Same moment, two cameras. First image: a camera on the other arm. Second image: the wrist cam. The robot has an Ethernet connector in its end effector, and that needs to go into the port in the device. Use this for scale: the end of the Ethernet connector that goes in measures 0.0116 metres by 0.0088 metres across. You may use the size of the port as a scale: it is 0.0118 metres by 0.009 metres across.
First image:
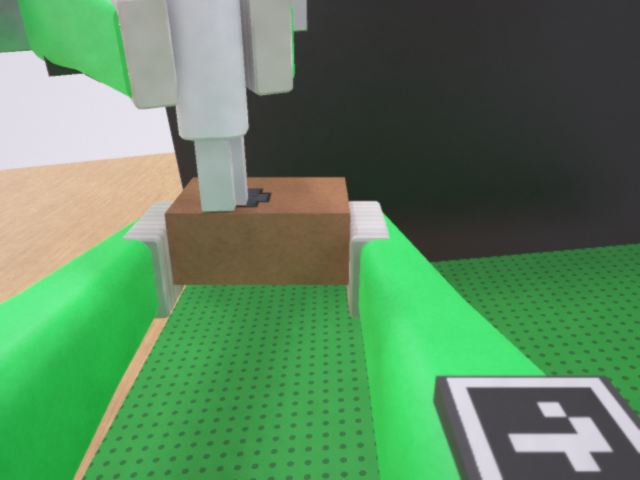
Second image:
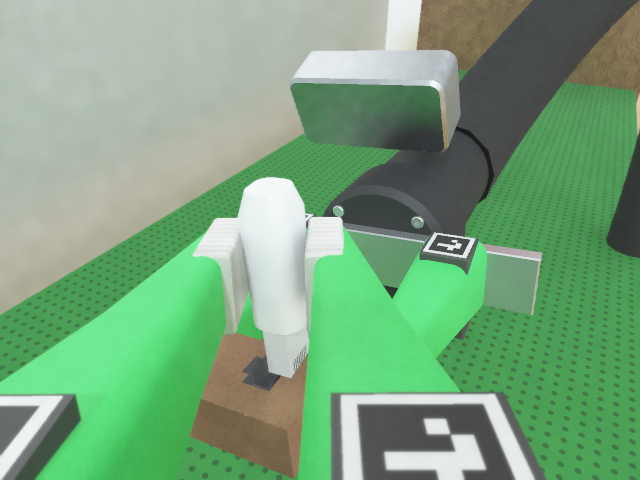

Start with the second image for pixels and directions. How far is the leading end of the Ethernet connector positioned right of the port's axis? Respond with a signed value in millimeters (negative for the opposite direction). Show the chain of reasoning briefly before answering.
Tip at (289, 361), port at (269, 370)
Gap along the axis ≈ 0.3 mm
Pushed straight in, it lands at (290, 362)
Its miss has a component of 21.8 px right
Scale that way ≈ 3.73 px/mm
Offset = 21.8 / 3.73 = 5.8 mm
Answer: +5.8
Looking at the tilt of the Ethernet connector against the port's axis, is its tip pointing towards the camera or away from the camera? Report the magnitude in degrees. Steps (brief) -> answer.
If it were straight, the Ethernet connector would be seen about 50° from end-on
It's seen about 48° from end-on
Its tail end leans 50 - 48 = 2° towards the camera, so its tip points away from the camera
Answer: away, 2°
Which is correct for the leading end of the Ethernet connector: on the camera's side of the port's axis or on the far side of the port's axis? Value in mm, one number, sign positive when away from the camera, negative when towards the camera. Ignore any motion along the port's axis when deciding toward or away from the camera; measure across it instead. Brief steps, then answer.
The second image: tip at (289, 361), port at (269, 370)
The first image: tip at (221, 203), port at (242, 197)
Let g be the gap along the axis, d the offset away from the second image's camera, and s the offset to the right in the second image
s ≈ 5.8 mm
In the second image it looks 1.3 mm out along the axis: 0.76 g + 0.65 d - 0.02 s = 1.3
In the first image it looks -1.0 mm out along the axis: 0.95 g - 0.28 d - 0.14 s = -1.0
Solving: g = 0.3 mm, d = 1.8 mm
Answer: +1.8
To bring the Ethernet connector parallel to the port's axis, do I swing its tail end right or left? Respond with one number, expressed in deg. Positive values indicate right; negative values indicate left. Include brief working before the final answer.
Tip at (289, 361)
50 mm back along its center line: (269, 192)
If it were straight, that would be at (268, 189)
The difference has a component of 0.4 px right
At about 4.45 px/mm, that's 0.4 / 4.45 = 0.1 mm
Its tail end leans asin(0.1 / 50) = 0° that way
Answer: 0
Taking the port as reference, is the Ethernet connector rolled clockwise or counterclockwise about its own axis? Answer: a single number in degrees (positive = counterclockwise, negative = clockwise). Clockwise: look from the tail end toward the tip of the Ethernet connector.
+3
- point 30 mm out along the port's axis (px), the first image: (233, 56)
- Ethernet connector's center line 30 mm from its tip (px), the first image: (207, 56)
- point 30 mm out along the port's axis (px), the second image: (254, 274)
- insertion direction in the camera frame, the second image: [0.07, 0.89, 0.46]
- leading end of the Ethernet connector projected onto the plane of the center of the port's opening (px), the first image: (221, 204)
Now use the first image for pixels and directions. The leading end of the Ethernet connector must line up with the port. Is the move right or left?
right
